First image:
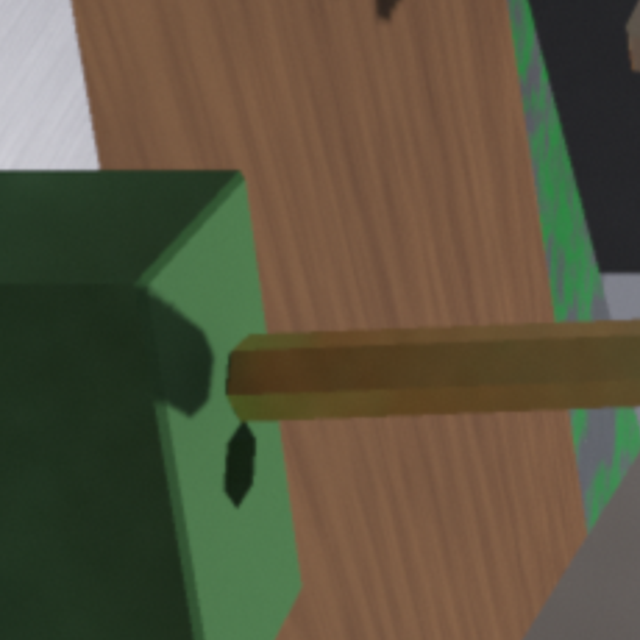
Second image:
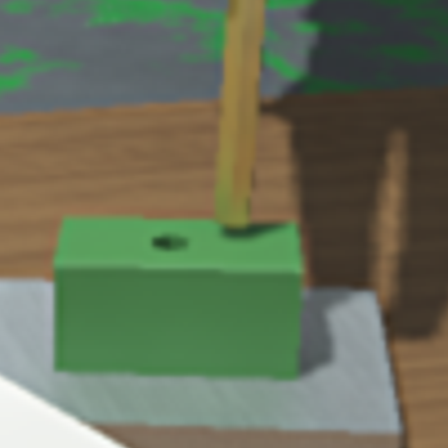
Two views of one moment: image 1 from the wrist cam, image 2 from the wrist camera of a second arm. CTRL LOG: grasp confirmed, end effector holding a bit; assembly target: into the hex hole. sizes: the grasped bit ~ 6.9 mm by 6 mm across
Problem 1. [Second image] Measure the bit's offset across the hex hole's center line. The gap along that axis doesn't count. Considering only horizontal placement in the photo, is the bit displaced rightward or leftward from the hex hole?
It's displaced rightward.
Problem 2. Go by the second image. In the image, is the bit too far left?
No
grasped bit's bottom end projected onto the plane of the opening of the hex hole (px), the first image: [205, 378]
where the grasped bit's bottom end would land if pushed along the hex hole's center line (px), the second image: [231, 235]
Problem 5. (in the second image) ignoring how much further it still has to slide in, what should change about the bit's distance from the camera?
make it closer
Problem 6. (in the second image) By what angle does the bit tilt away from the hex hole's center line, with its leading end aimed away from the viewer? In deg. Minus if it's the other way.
0.0
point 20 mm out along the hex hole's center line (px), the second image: [171, 135]
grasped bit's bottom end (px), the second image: [231, 221]
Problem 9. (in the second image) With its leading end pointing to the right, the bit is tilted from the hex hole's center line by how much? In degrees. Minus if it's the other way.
-2.6
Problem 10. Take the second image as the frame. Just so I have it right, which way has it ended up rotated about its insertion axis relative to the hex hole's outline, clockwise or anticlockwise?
Clockwise
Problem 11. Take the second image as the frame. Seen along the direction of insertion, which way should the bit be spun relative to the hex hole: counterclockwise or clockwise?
It should be spun counterclockwise.
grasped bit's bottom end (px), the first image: [239, 378]
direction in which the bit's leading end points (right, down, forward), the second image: [0.01, 0.88, 0.47]
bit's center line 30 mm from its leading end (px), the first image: [616, 363]
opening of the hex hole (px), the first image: [240, 464]
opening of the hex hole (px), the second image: [170, 243]
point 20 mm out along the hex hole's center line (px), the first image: [478, 464]
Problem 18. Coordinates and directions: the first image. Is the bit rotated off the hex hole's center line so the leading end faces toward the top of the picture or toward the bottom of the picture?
down
